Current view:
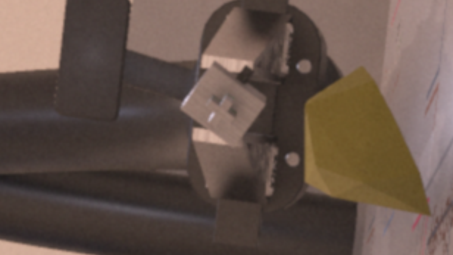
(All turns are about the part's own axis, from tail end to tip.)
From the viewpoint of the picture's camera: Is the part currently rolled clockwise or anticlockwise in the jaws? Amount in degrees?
Clockwise, 29°
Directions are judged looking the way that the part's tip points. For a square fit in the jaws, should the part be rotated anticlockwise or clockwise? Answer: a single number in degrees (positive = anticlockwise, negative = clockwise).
-29
